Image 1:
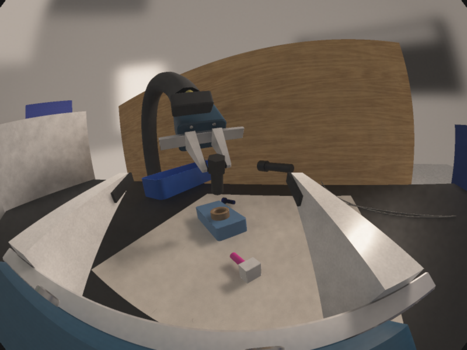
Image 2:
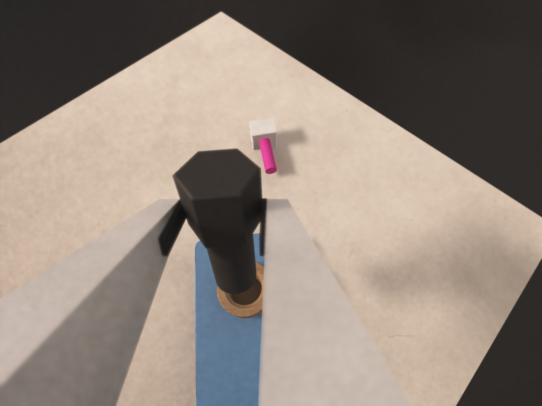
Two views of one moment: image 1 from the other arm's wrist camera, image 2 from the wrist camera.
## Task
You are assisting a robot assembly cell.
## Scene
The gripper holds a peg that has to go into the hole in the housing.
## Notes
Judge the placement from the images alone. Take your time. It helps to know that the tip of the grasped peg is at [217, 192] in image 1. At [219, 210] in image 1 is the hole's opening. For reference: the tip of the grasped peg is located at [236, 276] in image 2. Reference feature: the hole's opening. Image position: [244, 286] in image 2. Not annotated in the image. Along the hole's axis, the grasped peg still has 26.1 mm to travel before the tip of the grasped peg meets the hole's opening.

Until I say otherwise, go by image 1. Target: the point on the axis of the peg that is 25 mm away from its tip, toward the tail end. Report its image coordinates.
[216, 176]
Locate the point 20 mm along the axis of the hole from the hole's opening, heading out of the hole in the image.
[217, 196]
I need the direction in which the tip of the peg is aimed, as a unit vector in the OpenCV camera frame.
[-0.03, 0.85, 0.52]
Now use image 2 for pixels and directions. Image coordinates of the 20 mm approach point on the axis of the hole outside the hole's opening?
[240, 278]
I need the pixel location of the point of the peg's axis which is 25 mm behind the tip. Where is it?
[228, 235]
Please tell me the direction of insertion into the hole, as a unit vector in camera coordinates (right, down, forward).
[0.01, 0.43, 0.90]
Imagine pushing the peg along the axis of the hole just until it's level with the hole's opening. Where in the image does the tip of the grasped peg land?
[242, 287]
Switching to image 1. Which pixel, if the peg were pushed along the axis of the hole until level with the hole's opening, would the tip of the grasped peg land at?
[220, 210]
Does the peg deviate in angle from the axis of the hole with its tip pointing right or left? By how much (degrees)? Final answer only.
5° left
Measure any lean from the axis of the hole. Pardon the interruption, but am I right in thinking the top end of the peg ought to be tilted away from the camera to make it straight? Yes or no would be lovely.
Yes
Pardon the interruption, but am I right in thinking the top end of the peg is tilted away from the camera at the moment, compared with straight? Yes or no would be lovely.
No
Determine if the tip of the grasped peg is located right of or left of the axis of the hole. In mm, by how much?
0.7 mm right
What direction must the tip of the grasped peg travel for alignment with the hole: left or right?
left
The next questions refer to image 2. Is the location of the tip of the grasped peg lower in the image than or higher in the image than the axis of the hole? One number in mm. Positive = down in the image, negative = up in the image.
0.3
